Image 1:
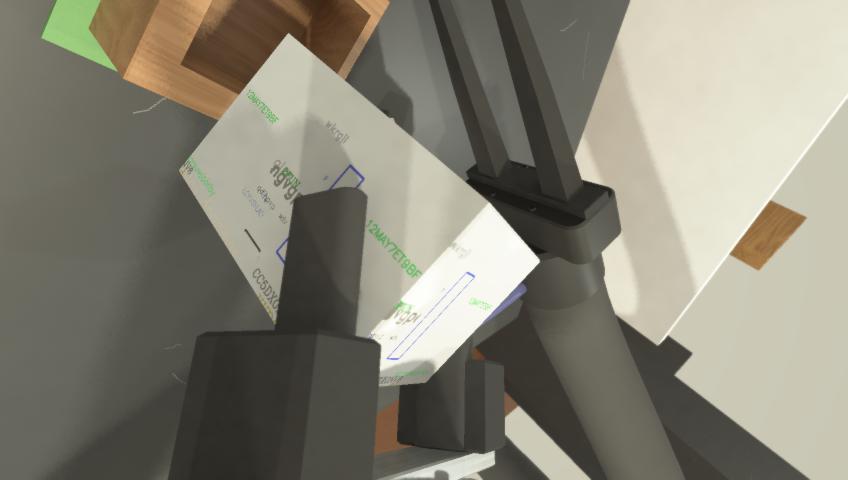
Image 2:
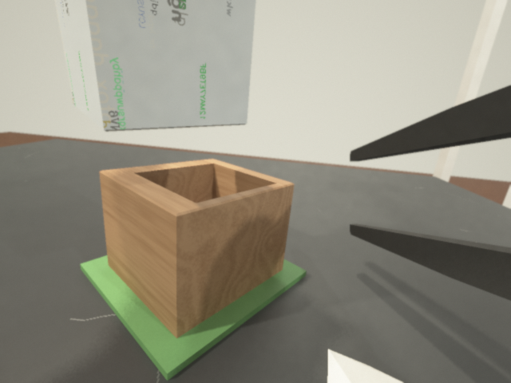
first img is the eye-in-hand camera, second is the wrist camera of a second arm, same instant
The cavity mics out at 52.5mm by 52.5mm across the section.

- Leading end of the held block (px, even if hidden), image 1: x=292, y=142
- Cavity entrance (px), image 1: x=285, y=37
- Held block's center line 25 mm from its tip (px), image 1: x=330, y=183
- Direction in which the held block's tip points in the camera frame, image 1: [-0.62, -0.62, 0.48]
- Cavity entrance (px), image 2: x=207, y=178
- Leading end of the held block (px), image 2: x=159, y=115
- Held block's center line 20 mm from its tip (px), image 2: x=155, y=60
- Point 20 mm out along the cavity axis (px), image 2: x=208, y=139
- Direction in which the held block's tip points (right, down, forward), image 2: [-0.09, 0.91, 0.40]
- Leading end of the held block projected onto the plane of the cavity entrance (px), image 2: x=160, y=188
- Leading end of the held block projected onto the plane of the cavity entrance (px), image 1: x=255, y=107
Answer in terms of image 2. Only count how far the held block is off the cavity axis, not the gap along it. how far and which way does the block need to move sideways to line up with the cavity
21.5 mm right
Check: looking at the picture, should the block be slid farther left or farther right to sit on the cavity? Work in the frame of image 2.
Farther right
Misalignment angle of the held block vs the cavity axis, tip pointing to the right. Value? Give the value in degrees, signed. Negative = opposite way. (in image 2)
1
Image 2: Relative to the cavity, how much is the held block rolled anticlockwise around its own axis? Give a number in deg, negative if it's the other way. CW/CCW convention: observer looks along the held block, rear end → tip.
-8
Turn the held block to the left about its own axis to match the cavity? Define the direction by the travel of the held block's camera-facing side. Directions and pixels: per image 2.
No
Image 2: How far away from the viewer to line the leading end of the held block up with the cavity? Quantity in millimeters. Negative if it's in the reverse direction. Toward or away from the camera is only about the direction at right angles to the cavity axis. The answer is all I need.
17.7
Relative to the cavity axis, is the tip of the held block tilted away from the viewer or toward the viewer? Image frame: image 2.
Away
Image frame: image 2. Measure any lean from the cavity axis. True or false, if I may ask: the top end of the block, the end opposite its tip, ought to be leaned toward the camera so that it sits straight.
False
